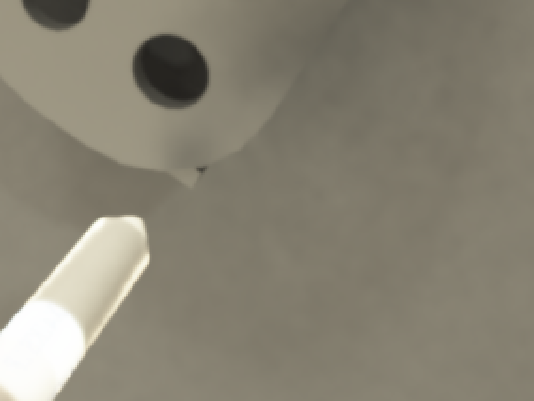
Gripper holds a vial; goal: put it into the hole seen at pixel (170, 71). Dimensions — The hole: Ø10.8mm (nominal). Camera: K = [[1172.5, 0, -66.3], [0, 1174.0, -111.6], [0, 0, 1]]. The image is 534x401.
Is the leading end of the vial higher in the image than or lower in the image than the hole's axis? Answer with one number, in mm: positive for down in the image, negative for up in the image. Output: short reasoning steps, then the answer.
Tip at (136, 224), hole at (170, 71)
Gap along the axis ≈ 9.6 mm
Pushed straight in, it lands at (157, 196)
Its miss has a component of 126.1 px down in the image
Scale that way ≈ 6.79 px/mm
Offset = 126.1 / 6.79 = 18.6 mm
Answer: 18.6
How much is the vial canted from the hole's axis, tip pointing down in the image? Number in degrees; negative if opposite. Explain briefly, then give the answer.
Tip at (136, 224)
30 mm back along its center line: (51, 333)
If it were straight, that would be at (51, 333)
The difference has a component of 0.0 px down in the image
At about 8.2 px/mm, that's 0.0 / 8.2 = 0.0 mm
Its back end leans asin(0.0 / 30) = 0° that way
Answer: 0
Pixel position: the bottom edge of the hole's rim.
(168, 109)
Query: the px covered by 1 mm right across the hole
7.2
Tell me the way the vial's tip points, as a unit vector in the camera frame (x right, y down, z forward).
[0.46, -0.16, 0.87]
